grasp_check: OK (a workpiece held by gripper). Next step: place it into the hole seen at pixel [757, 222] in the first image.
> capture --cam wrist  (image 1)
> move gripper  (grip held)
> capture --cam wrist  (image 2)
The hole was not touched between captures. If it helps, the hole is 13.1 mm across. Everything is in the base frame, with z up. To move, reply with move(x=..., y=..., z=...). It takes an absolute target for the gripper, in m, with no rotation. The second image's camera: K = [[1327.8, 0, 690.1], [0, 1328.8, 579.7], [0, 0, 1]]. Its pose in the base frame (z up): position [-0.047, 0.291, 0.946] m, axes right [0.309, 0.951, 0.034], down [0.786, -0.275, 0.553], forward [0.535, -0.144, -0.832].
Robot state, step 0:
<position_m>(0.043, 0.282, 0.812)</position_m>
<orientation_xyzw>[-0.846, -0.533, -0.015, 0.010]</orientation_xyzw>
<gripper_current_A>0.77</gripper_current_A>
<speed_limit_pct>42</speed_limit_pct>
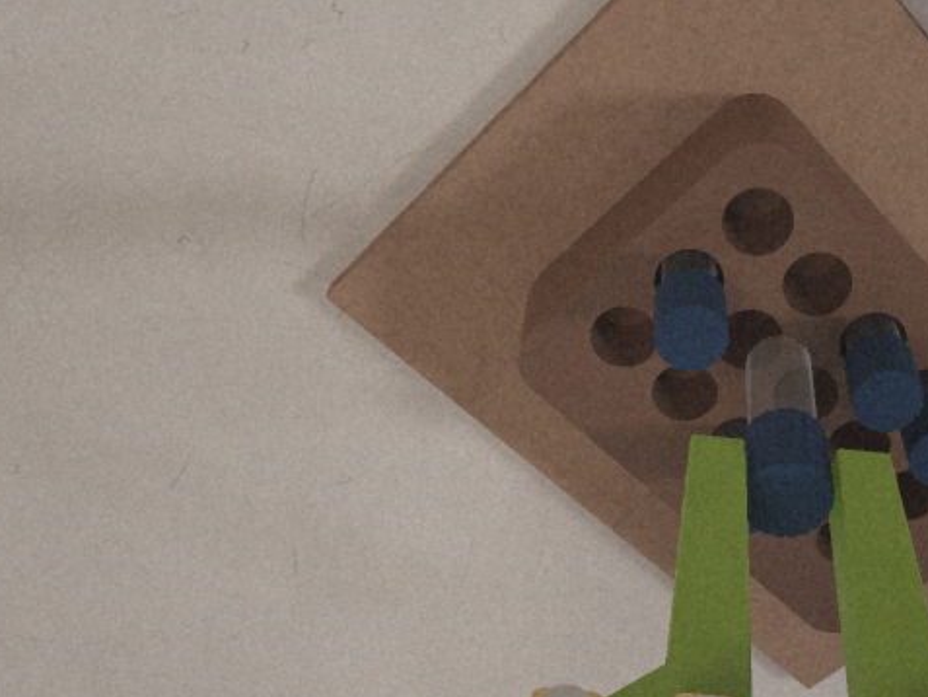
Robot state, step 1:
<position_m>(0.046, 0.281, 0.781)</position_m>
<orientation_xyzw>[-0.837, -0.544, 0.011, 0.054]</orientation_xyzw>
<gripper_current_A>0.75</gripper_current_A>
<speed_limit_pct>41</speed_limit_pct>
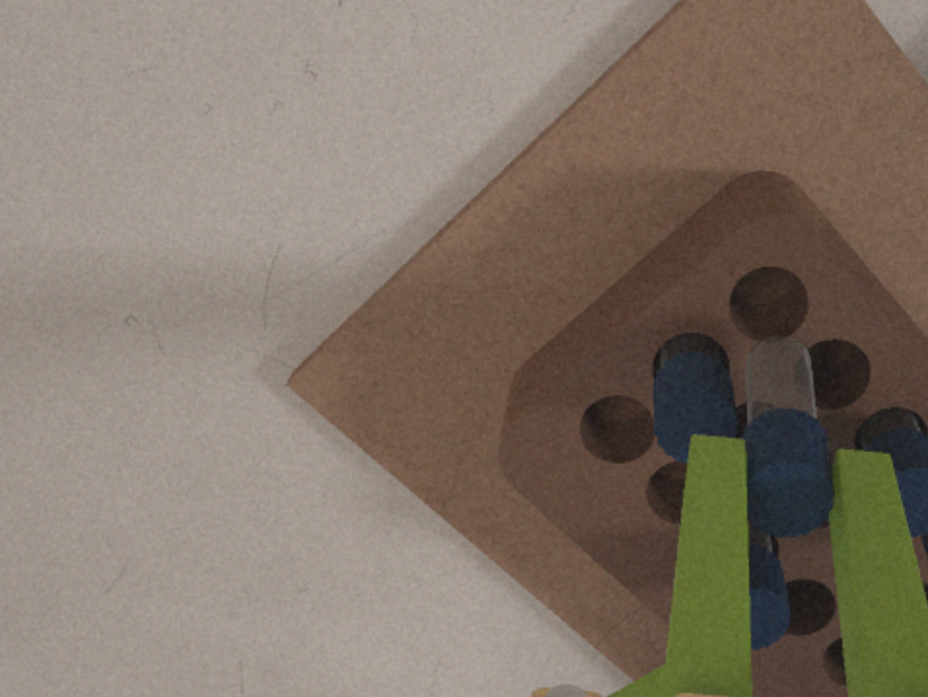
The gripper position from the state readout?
(0.046, 0.281, 0.781)
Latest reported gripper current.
0.75 A
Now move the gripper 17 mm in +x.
move(x=0.063, y=0.281, z=0.781)
